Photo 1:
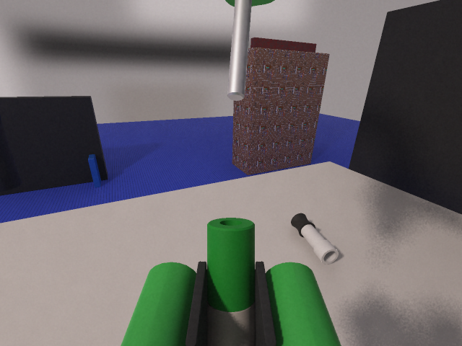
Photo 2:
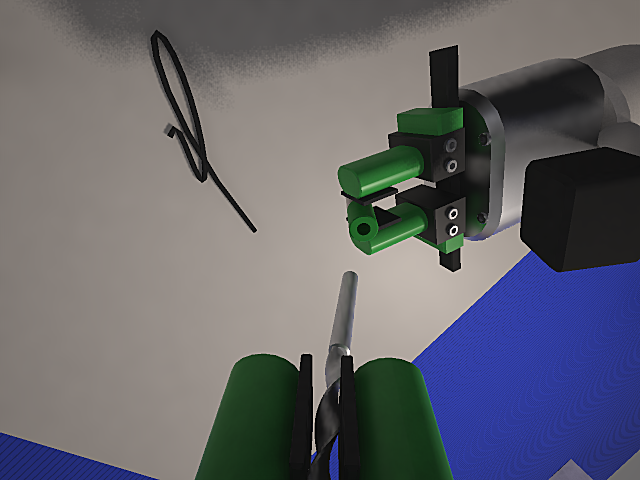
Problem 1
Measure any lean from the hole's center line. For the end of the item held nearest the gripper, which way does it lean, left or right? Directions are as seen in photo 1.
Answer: right
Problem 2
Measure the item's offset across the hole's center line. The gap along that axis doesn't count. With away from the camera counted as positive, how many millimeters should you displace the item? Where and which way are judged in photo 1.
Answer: -6 mm
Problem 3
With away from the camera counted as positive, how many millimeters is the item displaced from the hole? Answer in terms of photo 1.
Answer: 6 mm
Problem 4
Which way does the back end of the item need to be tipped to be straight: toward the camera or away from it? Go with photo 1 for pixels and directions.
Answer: The back end needs to be tipped toward the camera.
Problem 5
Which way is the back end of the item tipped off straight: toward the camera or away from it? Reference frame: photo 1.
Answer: The back end is tipped away from the camera.
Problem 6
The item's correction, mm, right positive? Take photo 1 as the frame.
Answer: -1 mm
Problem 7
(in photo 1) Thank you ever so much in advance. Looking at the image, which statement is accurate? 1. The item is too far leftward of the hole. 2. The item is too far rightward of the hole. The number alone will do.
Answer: 2
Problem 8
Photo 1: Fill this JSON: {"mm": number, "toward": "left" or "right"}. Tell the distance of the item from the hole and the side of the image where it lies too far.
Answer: {"mm": 1, "toward": "right"}
